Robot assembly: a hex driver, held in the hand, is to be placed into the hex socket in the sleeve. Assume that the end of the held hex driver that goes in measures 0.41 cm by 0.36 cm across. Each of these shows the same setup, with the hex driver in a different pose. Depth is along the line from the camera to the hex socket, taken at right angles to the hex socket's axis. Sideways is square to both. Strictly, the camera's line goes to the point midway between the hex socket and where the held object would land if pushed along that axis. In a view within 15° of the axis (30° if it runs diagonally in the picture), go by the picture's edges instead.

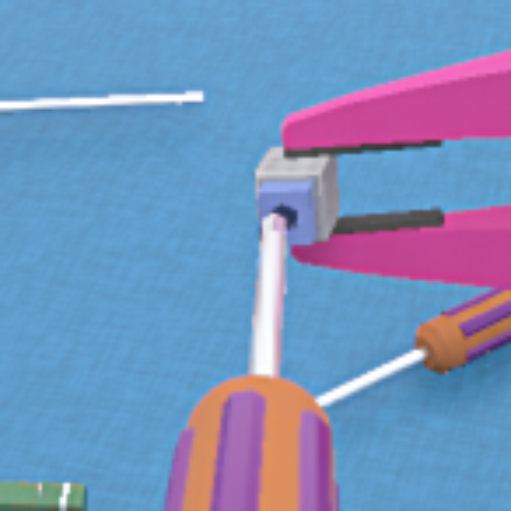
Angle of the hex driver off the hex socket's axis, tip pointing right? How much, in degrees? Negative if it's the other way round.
-7

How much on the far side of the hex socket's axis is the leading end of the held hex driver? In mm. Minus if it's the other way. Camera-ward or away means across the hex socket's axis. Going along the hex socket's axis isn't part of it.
-1

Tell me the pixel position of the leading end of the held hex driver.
(274, 225)

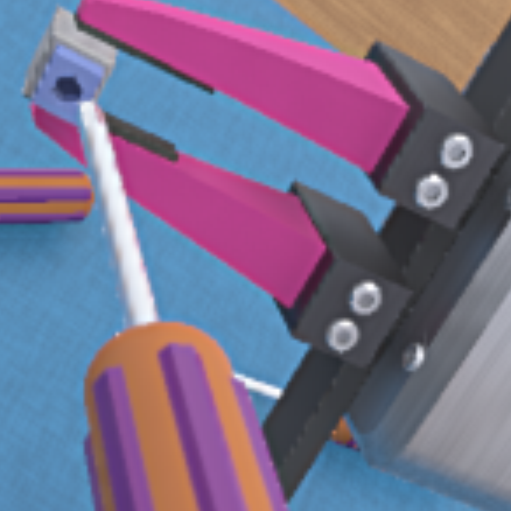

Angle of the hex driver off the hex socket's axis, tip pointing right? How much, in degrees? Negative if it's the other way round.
-7

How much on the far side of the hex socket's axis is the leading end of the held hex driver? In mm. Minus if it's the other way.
-2

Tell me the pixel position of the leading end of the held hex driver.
(88, 112)

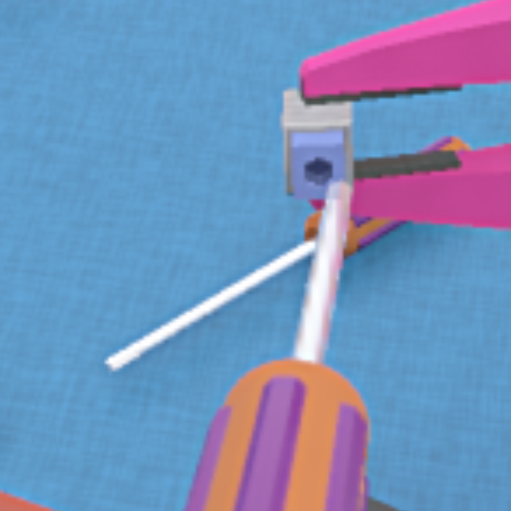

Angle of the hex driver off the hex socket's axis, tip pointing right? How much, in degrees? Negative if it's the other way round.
+4

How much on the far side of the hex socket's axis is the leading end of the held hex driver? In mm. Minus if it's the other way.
0

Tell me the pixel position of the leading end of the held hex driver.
(340, 192)

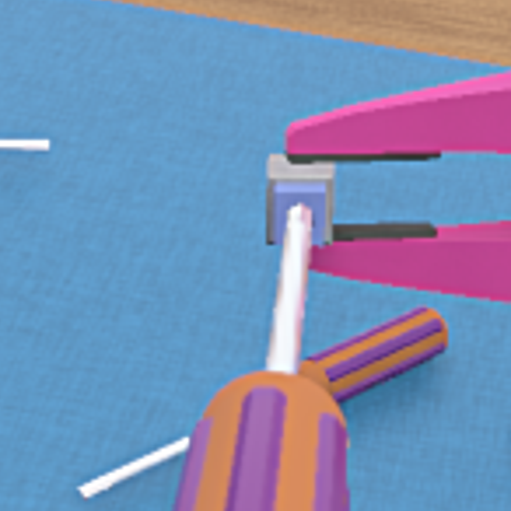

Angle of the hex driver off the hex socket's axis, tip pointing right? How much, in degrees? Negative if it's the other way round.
+2

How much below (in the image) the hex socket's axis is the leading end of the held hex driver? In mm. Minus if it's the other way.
-4

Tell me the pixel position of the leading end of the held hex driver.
(300, 216)

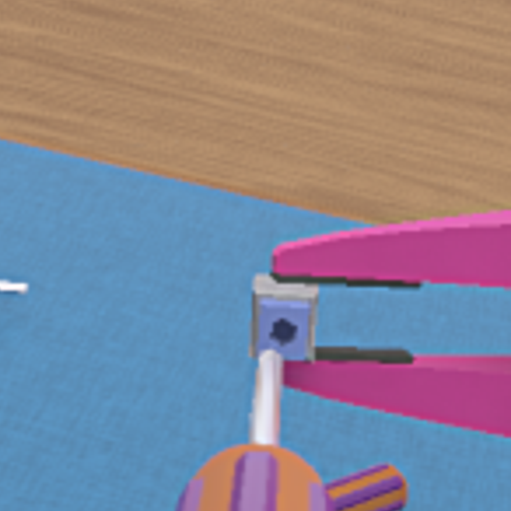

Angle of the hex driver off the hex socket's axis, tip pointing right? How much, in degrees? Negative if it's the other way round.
0

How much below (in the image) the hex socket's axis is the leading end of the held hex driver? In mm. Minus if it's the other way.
+2

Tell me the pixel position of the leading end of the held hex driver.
(270, 360)
